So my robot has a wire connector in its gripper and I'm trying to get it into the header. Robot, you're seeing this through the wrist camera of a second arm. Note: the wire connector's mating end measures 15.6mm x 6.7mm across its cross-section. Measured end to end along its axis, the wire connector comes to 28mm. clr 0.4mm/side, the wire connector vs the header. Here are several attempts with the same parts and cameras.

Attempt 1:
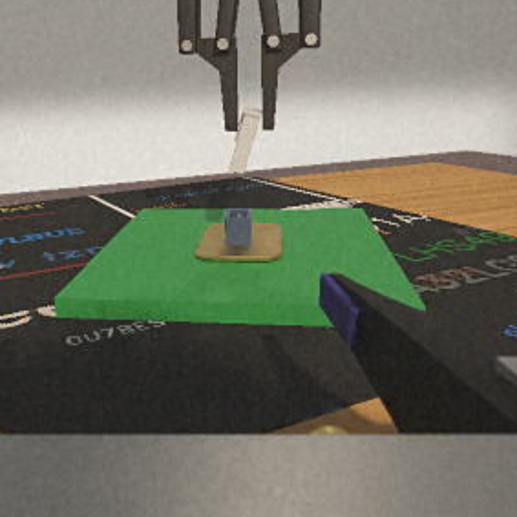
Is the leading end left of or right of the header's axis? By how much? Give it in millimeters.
Left, 0.5 mm
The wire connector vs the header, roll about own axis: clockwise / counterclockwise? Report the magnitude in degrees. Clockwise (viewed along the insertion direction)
0.0 degrees
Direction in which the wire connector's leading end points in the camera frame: [-0.24, 0.94, 0.23]

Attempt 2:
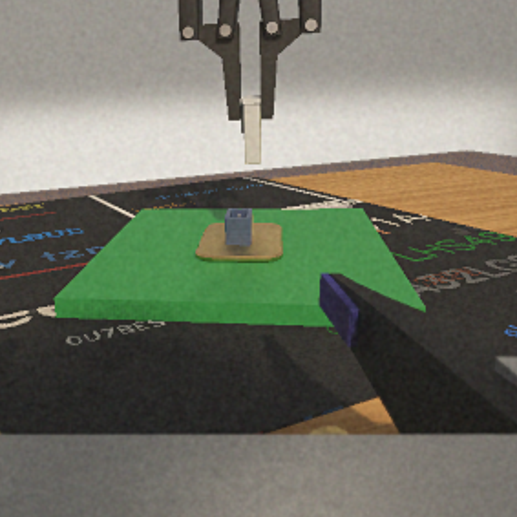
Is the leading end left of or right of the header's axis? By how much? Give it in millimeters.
Right, 6.7 mm
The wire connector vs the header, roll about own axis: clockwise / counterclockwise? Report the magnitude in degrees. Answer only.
0.0 degrees
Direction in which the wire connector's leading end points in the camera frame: [0.06, 0.97, 0.23]

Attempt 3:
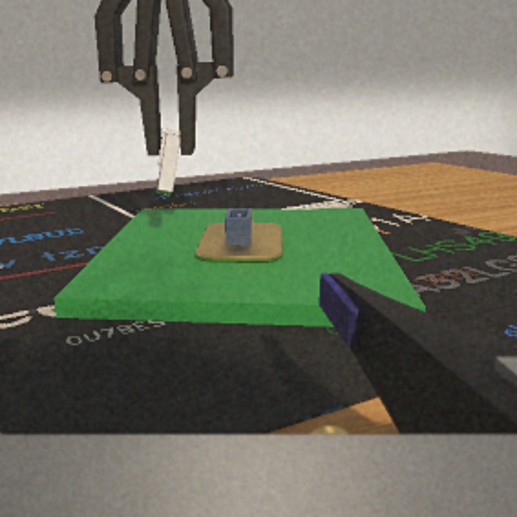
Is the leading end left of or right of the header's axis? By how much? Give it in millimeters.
Left, 33.3 mm
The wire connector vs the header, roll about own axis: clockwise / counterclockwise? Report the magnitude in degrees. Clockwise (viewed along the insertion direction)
Counterclockwise, 12.9 degrees
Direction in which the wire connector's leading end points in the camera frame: [-0.16, 0.98, -0.11]

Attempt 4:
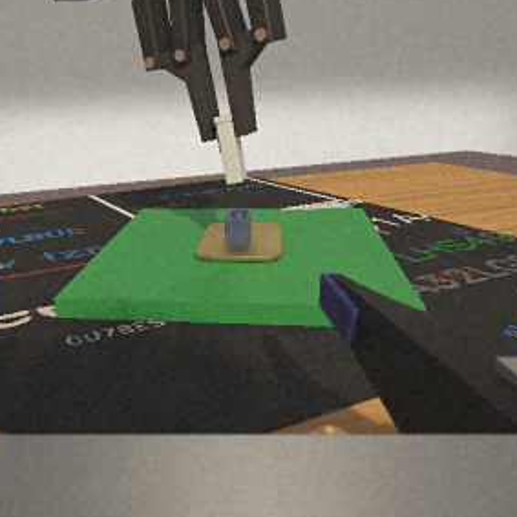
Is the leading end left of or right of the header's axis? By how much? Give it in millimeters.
Left, 0.6 mm
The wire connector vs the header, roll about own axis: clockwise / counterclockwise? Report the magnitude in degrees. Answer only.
Clockwise, 4.3 degrees
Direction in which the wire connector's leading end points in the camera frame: [0.19, 0.97, 0.12]

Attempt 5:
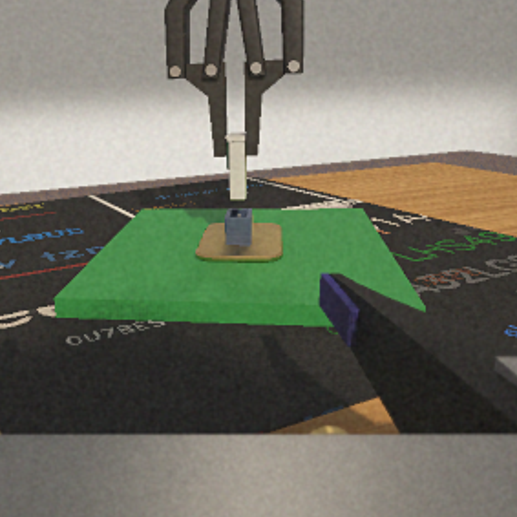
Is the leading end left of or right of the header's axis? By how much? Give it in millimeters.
0.0 mm
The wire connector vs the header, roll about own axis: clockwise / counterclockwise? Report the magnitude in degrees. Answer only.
0.0 degrees
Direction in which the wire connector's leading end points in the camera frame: [0.04, 0.98, 0.19]

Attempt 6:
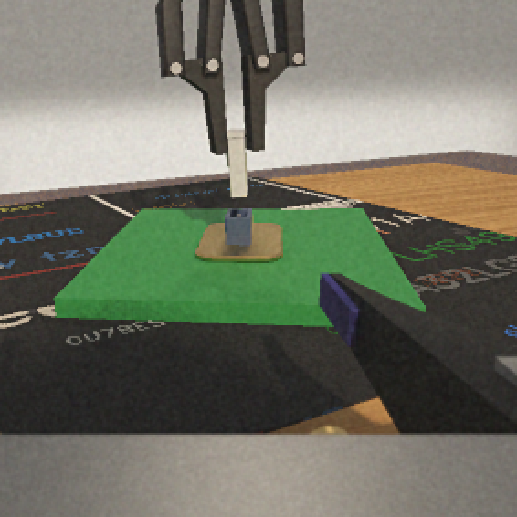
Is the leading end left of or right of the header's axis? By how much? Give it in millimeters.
Right, 0.5 mm
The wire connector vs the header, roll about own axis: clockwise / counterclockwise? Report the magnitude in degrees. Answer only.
Counterclockwise, 0.4 degrees
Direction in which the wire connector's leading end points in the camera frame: [0.08, 0.98, 0.18]

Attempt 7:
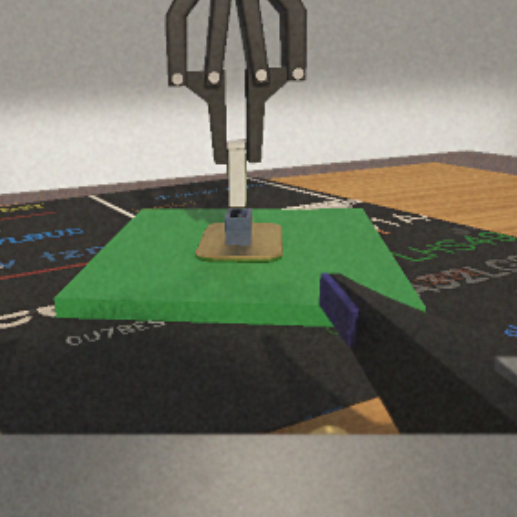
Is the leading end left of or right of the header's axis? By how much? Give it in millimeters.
Left, 0.2 mm
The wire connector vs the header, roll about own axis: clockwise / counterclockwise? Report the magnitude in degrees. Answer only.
0.0 degrees
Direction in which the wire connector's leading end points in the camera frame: [0.04, 0.98, 0.19]

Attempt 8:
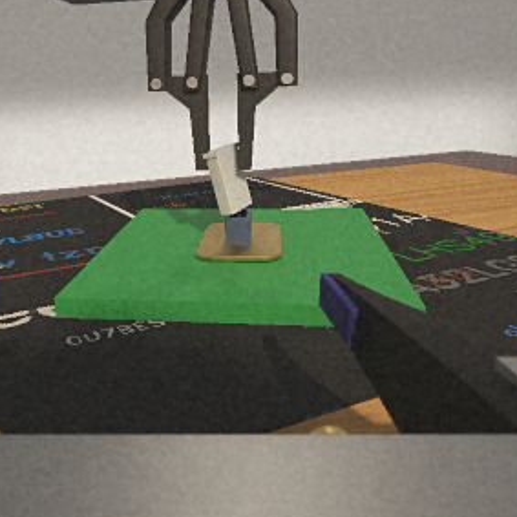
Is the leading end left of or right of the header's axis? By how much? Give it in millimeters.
Left, 0.9 mm
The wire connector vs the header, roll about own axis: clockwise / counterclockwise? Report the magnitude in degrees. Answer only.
Clockwise, 31.4 degrees
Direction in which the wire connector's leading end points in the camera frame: [0.27, 0.95, 0.15]
